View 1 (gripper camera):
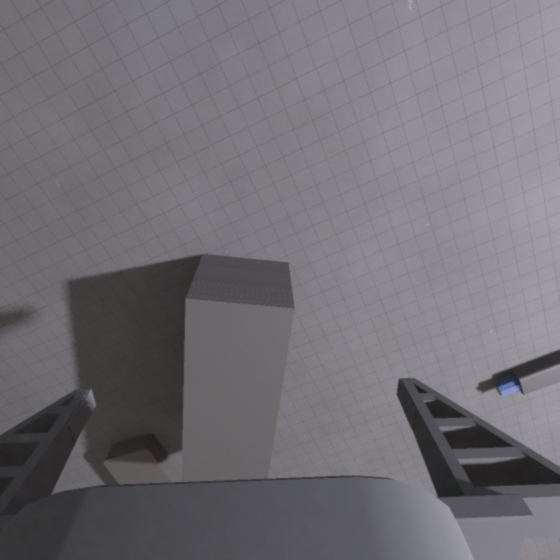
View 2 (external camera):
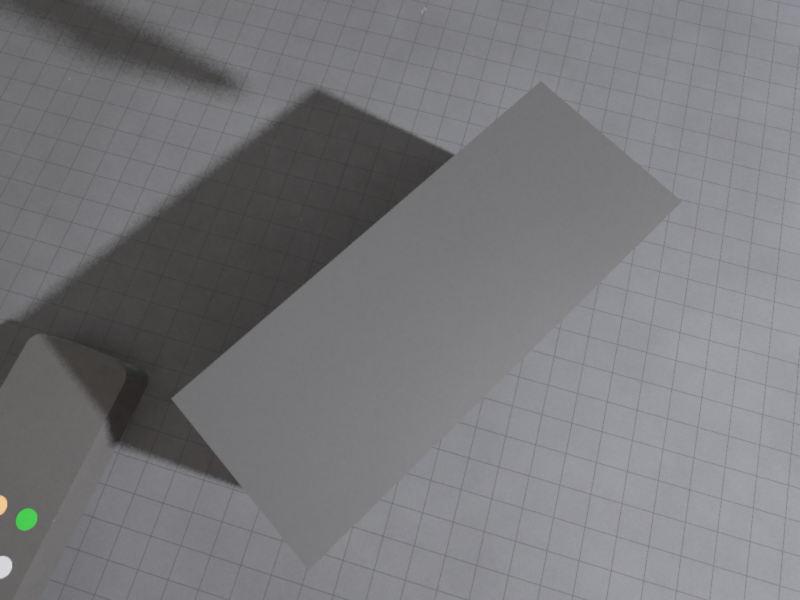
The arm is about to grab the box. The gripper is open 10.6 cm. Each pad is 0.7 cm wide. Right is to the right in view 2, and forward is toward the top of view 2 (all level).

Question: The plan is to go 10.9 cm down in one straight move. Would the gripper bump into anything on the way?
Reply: No.
